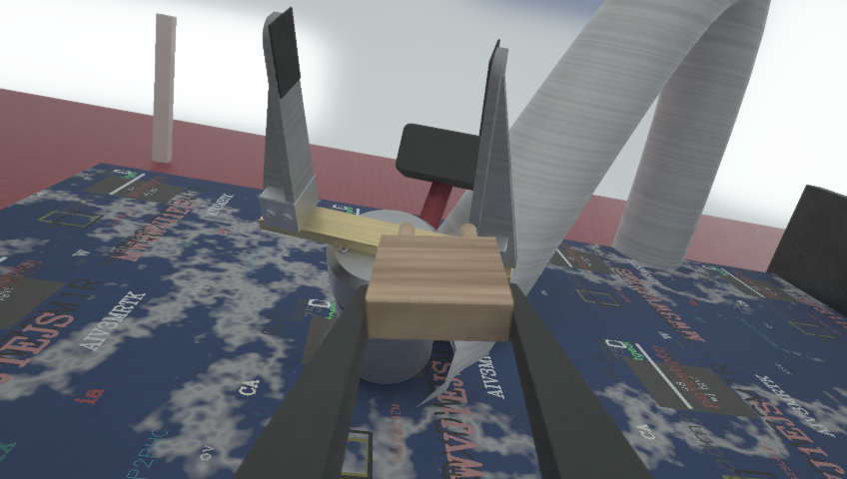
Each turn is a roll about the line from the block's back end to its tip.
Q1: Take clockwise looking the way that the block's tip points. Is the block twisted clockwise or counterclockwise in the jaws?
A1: Clockwise
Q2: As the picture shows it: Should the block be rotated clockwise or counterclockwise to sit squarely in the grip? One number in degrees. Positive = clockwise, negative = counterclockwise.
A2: -2
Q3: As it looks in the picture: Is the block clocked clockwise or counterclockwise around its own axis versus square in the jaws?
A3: Clockwise
